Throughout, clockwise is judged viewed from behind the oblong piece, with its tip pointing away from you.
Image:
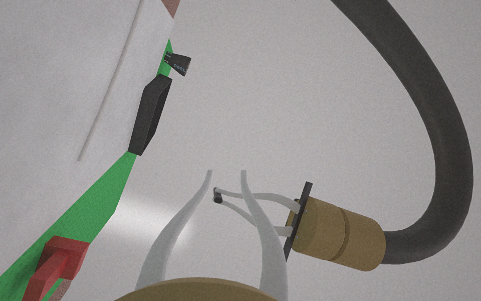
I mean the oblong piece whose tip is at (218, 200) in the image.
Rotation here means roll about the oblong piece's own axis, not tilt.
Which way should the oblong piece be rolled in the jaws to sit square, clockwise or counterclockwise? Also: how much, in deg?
Counterclockwise, 8°
